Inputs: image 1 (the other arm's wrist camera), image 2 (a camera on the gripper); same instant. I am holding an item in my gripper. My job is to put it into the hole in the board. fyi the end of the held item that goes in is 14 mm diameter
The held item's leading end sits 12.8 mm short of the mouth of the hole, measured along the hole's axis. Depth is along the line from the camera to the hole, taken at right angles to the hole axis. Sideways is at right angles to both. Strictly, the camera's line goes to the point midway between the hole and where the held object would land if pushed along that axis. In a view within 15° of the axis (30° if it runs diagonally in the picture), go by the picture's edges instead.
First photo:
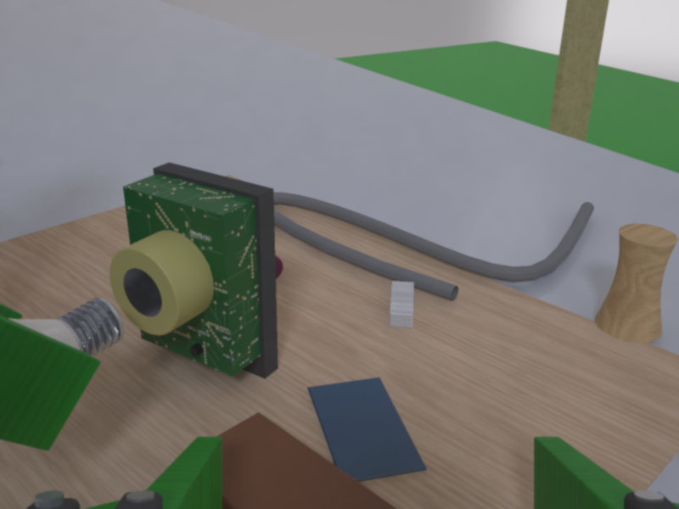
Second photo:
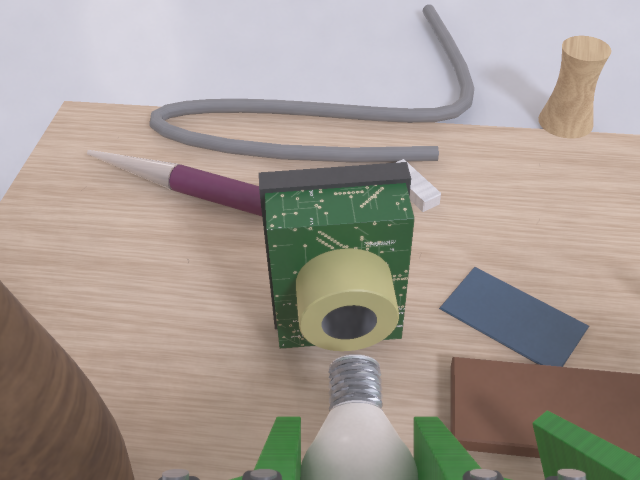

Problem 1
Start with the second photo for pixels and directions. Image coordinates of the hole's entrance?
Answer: (349, 322)
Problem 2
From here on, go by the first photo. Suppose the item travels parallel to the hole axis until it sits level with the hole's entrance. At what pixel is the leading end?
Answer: (143, 299)
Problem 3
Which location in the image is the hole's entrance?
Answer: (142, 292)
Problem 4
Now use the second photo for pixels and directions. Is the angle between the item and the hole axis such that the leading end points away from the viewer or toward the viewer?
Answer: Toward
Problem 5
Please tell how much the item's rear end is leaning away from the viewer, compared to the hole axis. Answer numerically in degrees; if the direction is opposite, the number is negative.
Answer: 3
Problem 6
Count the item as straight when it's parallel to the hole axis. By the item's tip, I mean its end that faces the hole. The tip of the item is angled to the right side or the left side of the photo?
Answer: It is angled to the right side.
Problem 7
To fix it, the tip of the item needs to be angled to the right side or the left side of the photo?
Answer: It needs to be angled to the left side.
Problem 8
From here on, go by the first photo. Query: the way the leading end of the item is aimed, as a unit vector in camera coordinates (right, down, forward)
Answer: [0.60, -0.40, 0.69]
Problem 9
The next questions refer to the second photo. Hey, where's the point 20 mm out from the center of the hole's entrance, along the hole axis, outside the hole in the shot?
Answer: (358, 385)
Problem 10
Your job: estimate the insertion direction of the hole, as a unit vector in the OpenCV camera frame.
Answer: [-0.08, -0.72, 0.69]
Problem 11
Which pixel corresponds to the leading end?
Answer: (354, 366)
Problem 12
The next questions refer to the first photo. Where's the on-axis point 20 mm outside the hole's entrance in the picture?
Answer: (87, 322)
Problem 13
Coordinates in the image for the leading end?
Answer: (108, 318)
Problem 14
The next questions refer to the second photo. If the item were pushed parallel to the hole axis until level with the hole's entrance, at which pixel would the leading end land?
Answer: (349, 327)
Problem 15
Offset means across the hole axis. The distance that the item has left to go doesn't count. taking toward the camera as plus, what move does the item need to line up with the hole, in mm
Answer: +2 mm
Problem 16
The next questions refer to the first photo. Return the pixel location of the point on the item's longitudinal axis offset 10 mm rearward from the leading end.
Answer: (78, 335)
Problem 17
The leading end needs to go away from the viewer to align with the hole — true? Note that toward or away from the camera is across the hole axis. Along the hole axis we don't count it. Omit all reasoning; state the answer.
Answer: No
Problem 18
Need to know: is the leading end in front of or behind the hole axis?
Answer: Behind
